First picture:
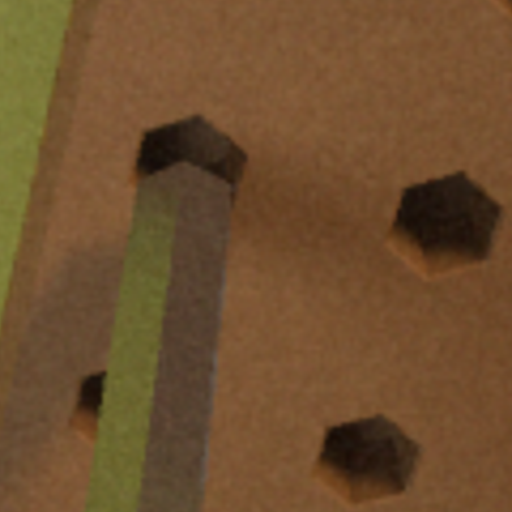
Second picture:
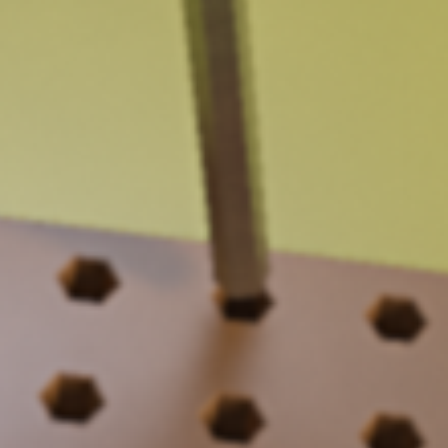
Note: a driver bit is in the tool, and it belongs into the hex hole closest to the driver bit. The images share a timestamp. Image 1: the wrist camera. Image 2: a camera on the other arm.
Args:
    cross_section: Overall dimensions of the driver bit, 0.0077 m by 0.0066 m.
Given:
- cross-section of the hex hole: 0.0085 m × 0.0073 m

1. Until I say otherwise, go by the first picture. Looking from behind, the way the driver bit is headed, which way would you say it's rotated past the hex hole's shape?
Counterclockwise.

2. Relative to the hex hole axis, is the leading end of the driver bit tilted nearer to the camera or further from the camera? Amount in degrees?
Nearer, 10 degrees

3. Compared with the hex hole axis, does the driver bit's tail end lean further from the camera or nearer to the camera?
Further

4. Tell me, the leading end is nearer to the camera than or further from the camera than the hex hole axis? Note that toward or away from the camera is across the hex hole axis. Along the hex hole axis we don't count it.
Further

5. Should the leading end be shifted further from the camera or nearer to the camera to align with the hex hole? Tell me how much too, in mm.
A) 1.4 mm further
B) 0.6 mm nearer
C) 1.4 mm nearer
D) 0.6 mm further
B

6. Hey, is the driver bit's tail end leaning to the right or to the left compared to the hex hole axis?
Left

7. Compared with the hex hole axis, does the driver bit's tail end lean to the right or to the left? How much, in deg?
Left, 5 degrees
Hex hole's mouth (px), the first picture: [186, 171]
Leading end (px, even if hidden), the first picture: [184, 202]
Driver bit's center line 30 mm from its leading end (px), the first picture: [149, 477]
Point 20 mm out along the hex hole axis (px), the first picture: [188, 294]
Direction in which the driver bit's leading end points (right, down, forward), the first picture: [0.11, -0.65, 0.75]
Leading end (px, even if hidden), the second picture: [242, 279]
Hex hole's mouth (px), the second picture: [243, 299]
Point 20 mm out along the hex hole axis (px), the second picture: [261, 201]
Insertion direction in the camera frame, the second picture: [-0.01, 0.59, 0.81]
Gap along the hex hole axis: 4.1 mm
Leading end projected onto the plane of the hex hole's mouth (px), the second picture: [238, 298]
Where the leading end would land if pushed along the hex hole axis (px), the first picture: [184, 179]
